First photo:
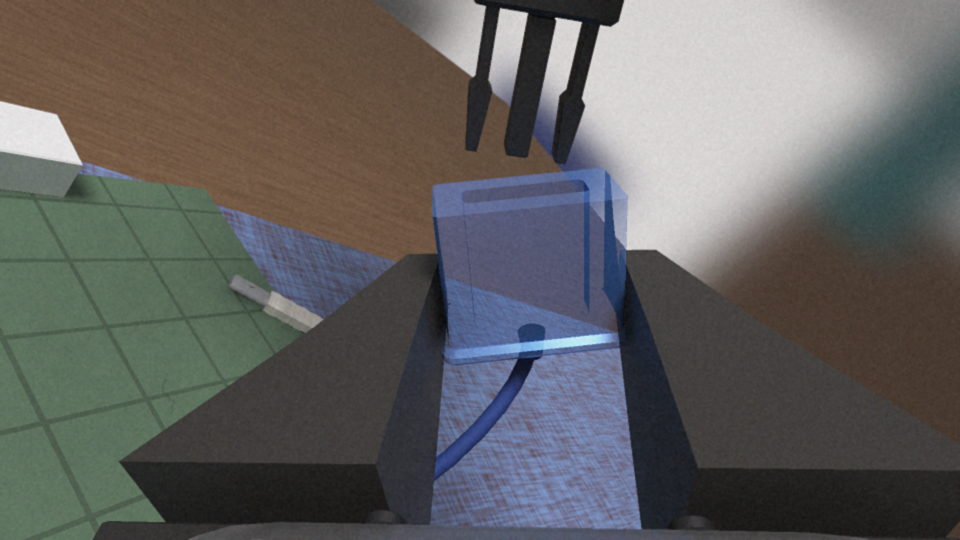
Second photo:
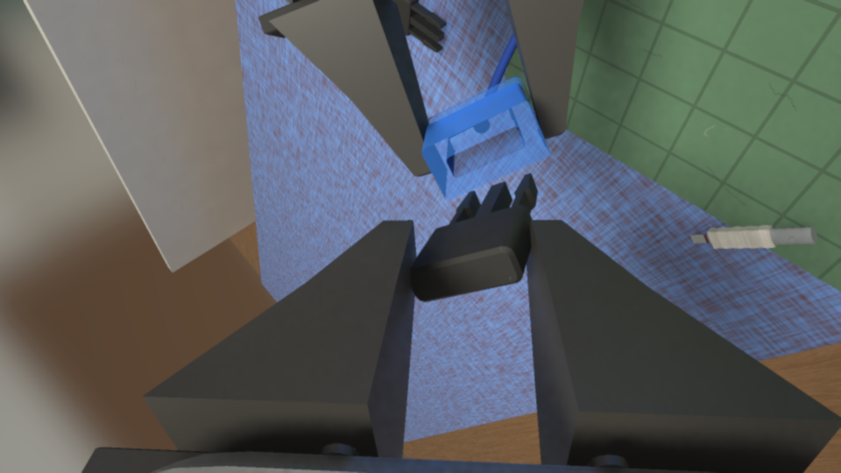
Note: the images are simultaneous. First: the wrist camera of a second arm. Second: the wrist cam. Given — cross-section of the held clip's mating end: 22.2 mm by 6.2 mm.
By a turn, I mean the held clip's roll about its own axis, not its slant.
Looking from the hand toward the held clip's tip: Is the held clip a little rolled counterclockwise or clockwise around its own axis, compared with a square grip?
Counterclockwise
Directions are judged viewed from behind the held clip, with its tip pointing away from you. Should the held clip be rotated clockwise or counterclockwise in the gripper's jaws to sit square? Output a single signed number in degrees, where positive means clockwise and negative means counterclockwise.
23
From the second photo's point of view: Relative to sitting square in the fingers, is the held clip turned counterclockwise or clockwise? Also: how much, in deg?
Counterclockwise, 23 deg
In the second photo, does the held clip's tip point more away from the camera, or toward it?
Away
